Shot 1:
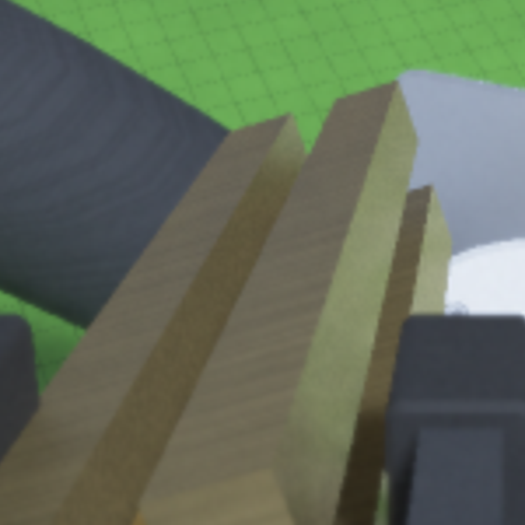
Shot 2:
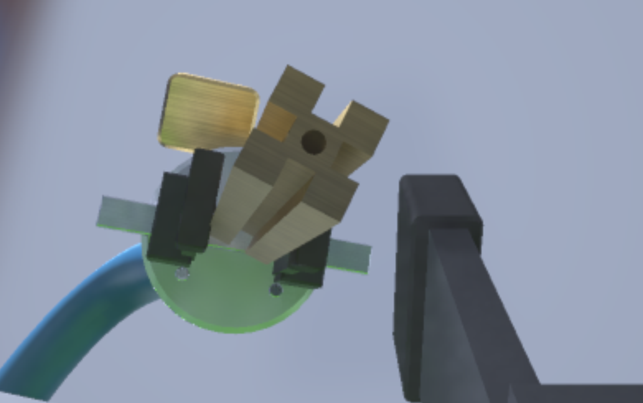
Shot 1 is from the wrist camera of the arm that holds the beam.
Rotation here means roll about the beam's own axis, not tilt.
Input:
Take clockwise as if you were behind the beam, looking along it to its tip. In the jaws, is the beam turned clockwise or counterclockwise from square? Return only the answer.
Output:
counterclockwise
